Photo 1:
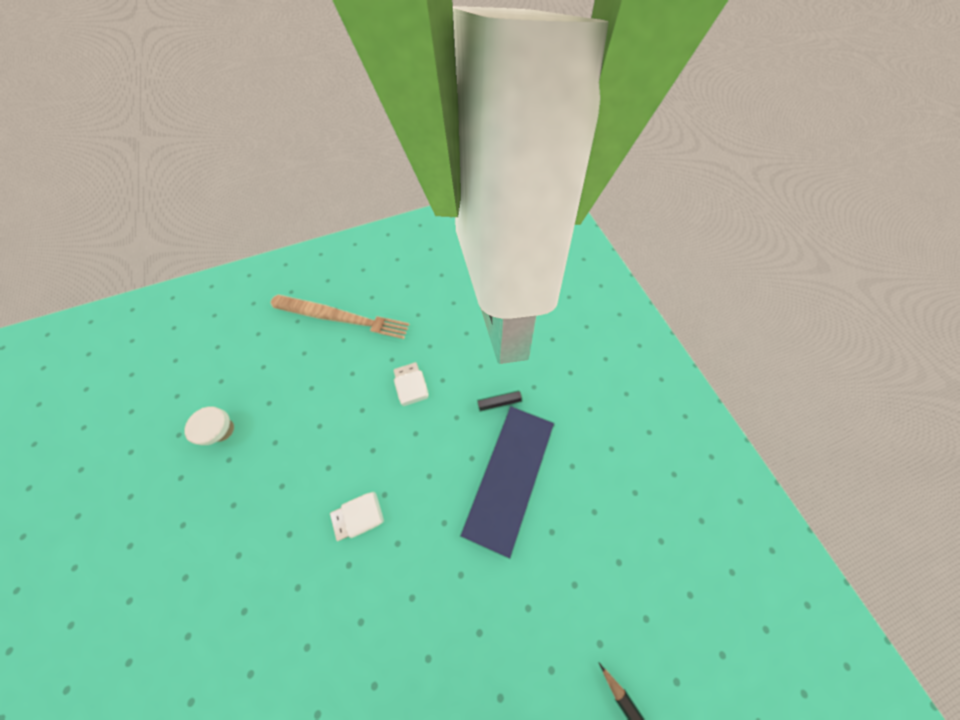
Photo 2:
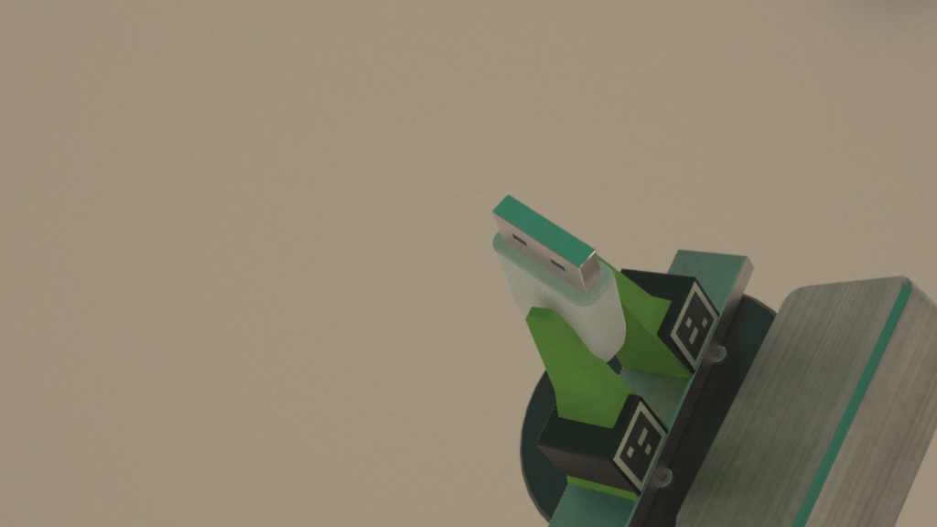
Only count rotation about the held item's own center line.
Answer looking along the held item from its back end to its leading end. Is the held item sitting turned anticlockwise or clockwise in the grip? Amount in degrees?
Anticlockwise, 16°
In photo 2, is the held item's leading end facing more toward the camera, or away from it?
Toward
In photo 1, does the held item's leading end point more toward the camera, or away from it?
Away
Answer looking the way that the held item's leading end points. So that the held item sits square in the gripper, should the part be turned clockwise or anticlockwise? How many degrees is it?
Clockwise, 16°
